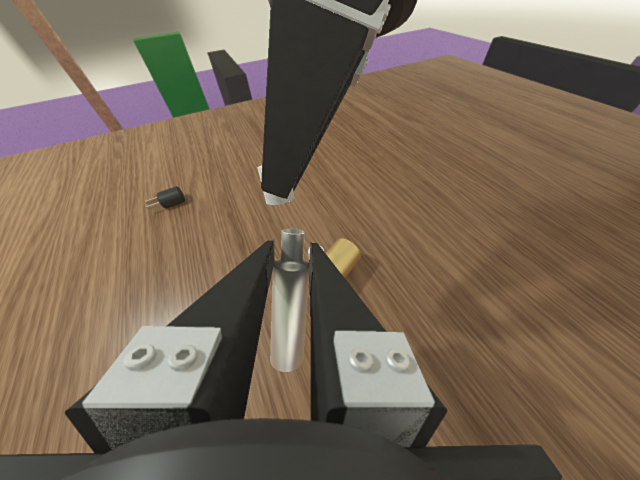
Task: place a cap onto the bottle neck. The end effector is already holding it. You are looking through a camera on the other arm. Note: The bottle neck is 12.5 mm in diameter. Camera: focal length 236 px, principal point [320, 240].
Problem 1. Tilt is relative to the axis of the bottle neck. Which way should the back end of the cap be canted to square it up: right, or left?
It should be canted right.

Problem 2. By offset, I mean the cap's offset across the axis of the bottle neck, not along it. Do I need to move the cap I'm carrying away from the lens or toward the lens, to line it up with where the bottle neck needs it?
I need to move it toward the lens.

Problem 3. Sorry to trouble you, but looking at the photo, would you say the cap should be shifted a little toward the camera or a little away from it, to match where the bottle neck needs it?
toward

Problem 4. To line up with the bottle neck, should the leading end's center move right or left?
Right

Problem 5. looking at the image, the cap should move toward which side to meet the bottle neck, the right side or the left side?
the right side

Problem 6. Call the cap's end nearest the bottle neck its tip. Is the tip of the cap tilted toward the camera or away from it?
away

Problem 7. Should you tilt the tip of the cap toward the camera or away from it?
toward
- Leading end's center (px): [280, 200]
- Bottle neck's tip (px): [293, 231]
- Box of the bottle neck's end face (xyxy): [281, 228, 304, 234]
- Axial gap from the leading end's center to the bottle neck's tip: 14 mm
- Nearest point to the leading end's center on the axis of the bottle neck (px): [294, 204]
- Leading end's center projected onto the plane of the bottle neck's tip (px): [279, 224]
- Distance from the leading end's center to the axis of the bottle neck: 16 mm
